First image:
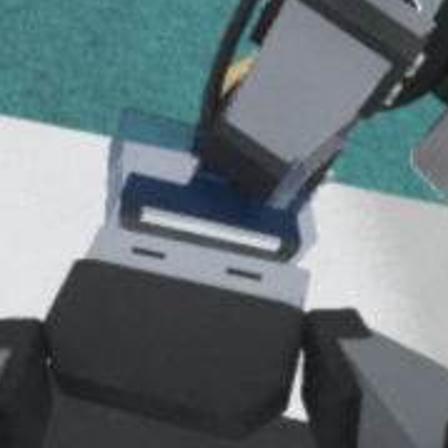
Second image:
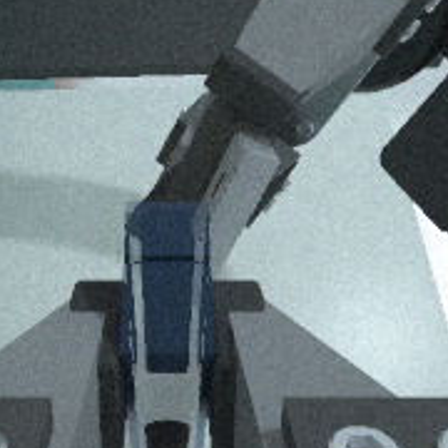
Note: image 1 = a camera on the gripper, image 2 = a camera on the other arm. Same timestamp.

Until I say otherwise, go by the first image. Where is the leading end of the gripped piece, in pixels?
(202, 259)
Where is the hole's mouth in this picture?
(212, 236)
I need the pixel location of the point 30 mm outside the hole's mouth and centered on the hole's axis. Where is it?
(223, 382)
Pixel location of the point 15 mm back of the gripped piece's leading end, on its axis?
(173, 336)
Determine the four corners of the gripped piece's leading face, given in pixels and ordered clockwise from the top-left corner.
(99, 223), (312, 268), (307, 294), (104, 250)
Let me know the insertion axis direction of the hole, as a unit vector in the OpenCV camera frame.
[-0.04, -0.81, 0.59]
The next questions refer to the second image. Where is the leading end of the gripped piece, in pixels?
(221, 234)
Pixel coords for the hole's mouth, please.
(167, 280)
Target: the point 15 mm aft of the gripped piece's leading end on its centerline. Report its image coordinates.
(207, 191)
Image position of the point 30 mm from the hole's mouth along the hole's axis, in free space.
(167, 143)
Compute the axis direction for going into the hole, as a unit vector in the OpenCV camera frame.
[0.00, 0.79, -0.61]
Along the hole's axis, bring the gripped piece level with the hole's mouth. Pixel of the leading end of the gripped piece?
(225, 302)
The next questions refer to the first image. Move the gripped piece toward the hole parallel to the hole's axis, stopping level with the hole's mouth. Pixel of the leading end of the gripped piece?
(199, 194)
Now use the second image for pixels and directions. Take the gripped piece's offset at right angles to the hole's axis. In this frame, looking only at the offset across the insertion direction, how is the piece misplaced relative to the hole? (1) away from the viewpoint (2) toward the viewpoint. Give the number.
1
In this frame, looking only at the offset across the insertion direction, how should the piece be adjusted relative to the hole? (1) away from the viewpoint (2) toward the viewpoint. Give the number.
2
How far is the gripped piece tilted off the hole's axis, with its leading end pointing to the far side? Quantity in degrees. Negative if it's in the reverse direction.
-17
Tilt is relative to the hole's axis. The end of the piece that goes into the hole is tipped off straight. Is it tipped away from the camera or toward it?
toward
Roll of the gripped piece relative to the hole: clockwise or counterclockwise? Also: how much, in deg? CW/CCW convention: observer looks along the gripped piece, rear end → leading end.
Counterclockwise, 23°
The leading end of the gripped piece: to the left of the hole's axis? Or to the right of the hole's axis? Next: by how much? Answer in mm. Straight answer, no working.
Right, 9.3 mm
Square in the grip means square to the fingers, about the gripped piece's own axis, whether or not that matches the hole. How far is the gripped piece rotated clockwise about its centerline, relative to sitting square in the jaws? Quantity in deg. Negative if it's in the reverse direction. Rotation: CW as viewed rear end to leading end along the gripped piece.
-2
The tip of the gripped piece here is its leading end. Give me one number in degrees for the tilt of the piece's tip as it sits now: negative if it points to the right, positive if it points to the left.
-7°
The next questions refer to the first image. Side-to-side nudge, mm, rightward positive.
2.0 mm
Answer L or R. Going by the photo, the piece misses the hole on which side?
L
